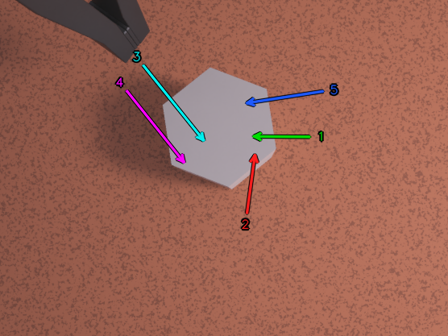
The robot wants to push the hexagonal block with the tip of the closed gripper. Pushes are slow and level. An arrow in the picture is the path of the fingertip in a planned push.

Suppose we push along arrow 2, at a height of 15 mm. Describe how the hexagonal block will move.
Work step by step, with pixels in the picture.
The push goes from [247, 213] to [254, 155].
In the picture, it goes mostly up.
The center of mass is at [221, 133].
The push's line passes right of the center of mass.
Pushing up, right of the center of mass, turns it counterclockwise.
Answer: It slides, and turns counterclockwise by about 25° (seen from above).
